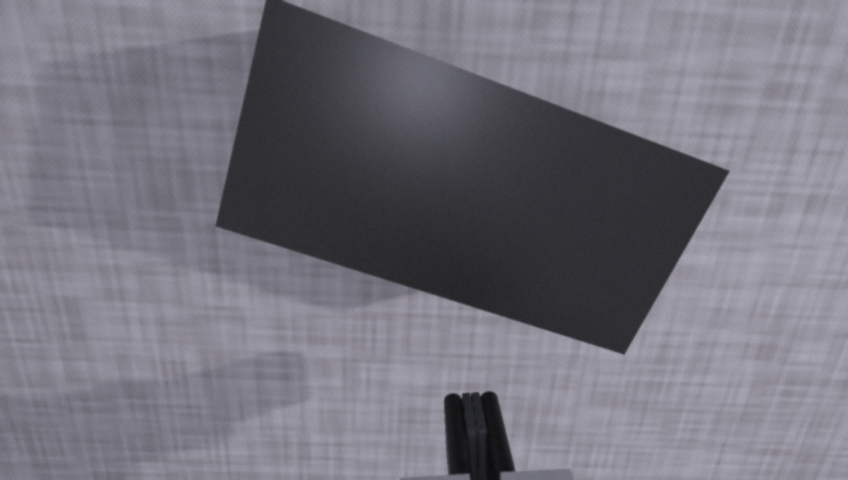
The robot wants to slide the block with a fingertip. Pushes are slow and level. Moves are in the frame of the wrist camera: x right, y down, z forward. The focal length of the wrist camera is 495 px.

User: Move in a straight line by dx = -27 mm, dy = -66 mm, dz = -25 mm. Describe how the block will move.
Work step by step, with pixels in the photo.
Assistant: The push goes from (471, 422) to (367, 180).
In the photo, it goes mostly up.
The center of mass is at (457, 167). Projected to the push's height, it's at (464, 185).
The push's line passes left of the center of mass.
Pushing up, left of the center of mass, turns it clockwise.
Answer: It slides, and turns clockwise by about 30° (seen from above).
